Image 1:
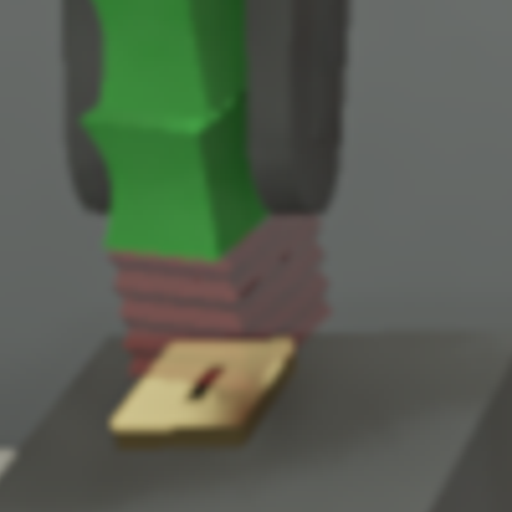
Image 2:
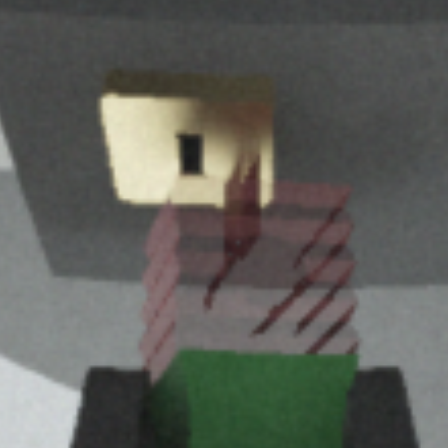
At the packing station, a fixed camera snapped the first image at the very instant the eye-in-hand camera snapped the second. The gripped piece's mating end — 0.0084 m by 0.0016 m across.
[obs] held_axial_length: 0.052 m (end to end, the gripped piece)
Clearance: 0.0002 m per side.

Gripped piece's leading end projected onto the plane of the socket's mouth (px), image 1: (240, 388)
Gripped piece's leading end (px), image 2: (241, 168)
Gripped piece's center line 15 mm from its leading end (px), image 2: (241, 317)
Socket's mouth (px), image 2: (190, 156)
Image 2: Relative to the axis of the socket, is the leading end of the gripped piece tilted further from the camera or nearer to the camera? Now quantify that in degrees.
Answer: 2.5° nearer
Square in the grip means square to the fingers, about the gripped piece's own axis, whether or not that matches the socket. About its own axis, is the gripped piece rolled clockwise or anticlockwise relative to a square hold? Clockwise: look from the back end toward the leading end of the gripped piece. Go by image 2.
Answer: Clockwise
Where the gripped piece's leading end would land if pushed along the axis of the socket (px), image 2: (241, 165)
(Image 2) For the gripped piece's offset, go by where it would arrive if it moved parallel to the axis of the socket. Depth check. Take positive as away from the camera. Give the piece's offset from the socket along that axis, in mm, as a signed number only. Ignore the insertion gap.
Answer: +1
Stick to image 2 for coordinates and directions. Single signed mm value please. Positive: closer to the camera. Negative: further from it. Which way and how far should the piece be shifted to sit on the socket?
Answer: 1
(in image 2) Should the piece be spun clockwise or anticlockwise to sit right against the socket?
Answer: anticlockwise
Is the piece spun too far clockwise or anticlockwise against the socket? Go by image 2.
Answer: clockwise
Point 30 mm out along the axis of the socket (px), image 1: (159, 130)
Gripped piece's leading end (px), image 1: (240, 385)
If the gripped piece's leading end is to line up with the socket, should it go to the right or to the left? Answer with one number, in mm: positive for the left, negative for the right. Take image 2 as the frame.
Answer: 5
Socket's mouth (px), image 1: (204, 383)
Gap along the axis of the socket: 0 mm
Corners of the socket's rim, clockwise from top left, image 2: (178, 134), (200, 134), (202, 177), (181, 176)
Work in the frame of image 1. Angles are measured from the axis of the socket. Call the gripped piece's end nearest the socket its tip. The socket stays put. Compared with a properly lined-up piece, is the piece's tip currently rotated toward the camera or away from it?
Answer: The tip is rotated 3.0° away from the camera.
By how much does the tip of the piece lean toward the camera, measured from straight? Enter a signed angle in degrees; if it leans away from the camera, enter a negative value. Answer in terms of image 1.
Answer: -3.0°
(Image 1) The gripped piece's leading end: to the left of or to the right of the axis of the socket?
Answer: Right
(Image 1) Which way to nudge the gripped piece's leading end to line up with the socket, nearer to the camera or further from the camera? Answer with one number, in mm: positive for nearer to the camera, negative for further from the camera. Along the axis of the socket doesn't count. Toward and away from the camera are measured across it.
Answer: -3
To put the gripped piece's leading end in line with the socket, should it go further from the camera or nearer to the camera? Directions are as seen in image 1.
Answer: Further
